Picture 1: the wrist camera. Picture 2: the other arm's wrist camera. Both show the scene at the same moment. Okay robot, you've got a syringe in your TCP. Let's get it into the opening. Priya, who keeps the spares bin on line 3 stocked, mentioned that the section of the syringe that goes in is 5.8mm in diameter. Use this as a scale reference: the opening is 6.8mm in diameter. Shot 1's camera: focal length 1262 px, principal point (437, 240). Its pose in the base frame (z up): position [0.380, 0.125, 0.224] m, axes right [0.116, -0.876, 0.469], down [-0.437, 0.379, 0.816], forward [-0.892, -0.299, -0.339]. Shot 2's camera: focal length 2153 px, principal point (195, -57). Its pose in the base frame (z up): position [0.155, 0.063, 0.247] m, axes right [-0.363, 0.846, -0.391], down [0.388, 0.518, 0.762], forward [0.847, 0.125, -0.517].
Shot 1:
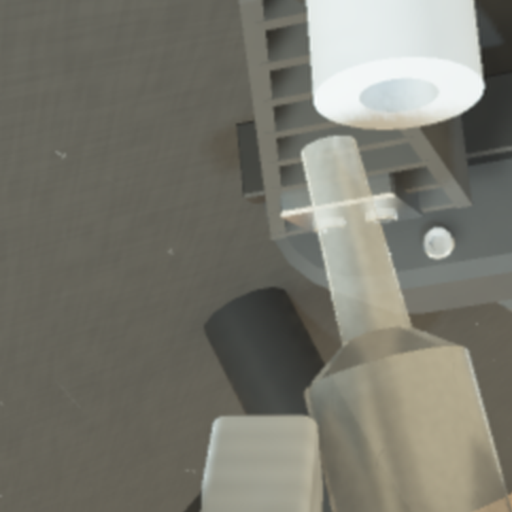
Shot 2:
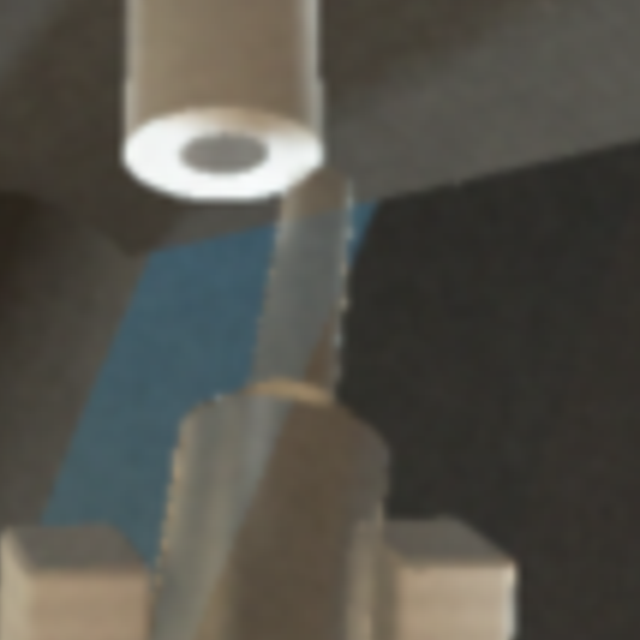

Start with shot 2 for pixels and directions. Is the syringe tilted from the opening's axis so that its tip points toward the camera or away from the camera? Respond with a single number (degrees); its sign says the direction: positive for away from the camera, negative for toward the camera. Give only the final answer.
5

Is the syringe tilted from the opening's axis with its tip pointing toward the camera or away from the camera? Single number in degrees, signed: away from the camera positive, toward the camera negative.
5

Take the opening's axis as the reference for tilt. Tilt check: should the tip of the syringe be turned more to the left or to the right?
left

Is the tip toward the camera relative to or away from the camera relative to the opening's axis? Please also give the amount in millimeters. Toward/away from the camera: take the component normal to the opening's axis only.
toward, 1 mm
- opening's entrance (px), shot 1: (399, 95)
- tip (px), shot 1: (328, 147)
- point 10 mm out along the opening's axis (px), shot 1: (409, 208)
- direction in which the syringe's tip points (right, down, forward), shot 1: [-0.26, -0.93, 0.26]
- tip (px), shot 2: (320, 182)
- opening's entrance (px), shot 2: (223, 154)
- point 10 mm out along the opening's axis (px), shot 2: (224, 283)
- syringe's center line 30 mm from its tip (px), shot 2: (264, 591)
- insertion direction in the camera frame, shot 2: [0.00, -0.84, 0.54]
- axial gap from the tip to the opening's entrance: 3 mm
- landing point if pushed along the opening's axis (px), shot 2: (319, 146)
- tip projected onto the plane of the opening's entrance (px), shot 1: (326, 116)
